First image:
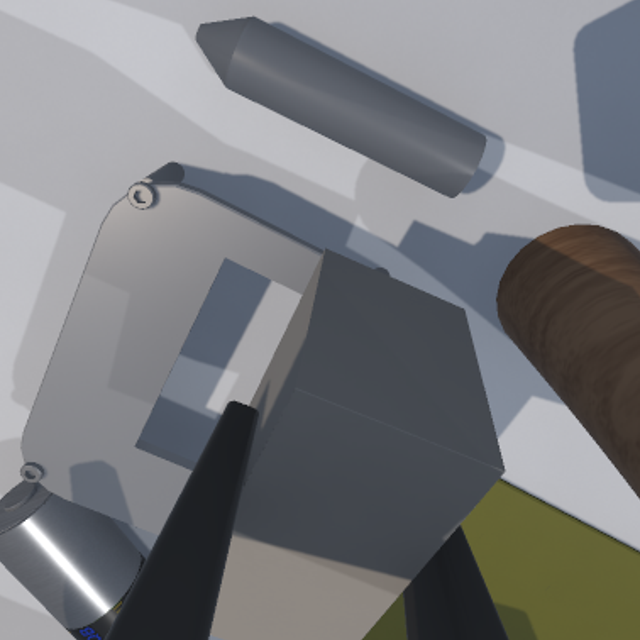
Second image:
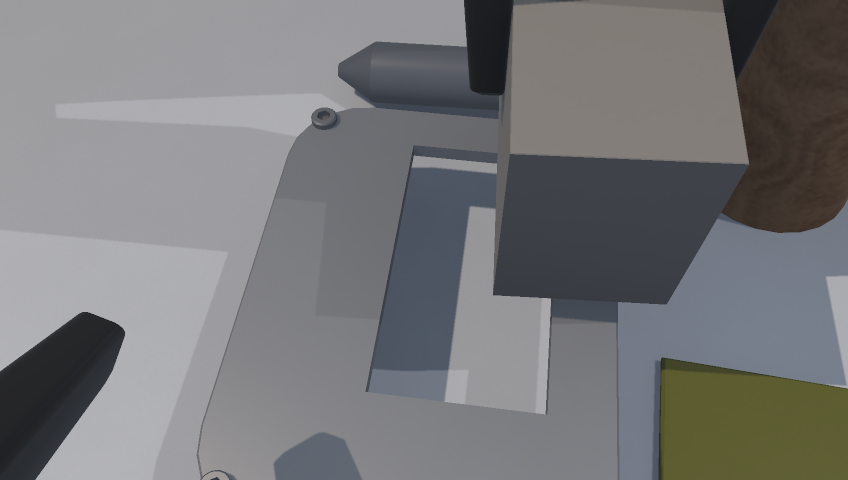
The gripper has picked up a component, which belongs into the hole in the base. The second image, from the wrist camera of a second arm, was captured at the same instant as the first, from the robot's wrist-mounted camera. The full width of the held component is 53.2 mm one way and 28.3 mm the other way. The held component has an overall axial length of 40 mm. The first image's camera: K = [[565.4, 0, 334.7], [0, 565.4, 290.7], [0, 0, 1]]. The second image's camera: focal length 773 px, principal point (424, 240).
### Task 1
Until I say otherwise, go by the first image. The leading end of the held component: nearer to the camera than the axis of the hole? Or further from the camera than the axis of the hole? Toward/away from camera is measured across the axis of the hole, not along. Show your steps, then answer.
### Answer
The first image: leading end at (336, 382), hole at (236, 386)
The second image: leading end at (575, 166), hole at (472, 263)
Let g be the gap along the axis, d the offset away from the first image's camera, and s the offset to the right in the first image
s ≈ 20.8 mm
In the first image it looks -6.4 mm out along the axis: 0.56 g + 0.82 d - 0.12 s = -6.4
In the second image it looks 18.9 mm out along the axis: 0.56 g - 0.8 d + 0.21 s = 18.9
Solving: g = 9.7 mm, d = -11.4 mm
Answer: Nearer
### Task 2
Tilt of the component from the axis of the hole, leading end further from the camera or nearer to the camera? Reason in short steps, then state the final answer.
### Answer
If it were straight, the component would be seen about 32° from end-on
It's seen about 38° from end-on
Its back end leans 38 - 32 = 6° further from the camera, so its leading end points nearer to the camera
Answer: Nearer
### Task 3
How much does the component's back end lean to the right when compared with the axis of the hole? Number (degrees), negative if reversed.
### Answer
-2
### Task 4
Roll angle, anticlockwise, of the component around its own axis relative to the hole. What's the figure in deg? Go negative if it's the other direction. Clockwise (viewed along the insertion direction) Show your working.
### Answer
Across its leading end, its midline runs from (272, 356) to (398, 407)
Matched to the hole, that would run from (274, 353) to (396, 410)
So it's rolled about 4° anticlockwise
Answer: 4
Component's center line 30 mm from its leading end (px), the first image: (323, 501)
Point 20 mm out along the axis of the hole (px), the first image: (218, 443)
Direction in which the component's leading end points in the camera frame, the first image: [0.07, -0.48, 0.88]
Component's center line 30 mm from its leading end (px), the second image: (604, 50)
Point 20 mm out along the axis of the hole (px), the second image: (478, 193)
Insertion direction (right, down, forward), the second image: [0.01, 0.58, 0.81]
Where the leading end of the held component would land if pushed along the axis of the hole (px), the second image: (567, 199)
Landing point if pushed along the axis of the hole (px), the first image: (337, 359)
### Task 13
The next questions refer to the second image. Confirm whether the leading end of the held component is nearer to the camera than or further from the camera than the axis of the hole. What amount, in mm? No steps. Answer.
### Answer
Further, 18.0 mm
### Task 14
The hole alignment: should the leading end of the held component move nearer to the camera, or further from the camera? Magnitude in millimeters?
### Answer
Nearer, 18.0 mm
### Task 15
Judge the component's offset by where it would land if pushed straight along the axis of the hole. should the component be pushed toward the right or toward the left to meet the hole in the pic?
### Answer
toward the left
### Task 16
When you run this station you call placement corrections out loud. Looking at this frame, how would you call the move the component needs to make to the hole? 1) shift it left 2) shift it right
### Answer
1
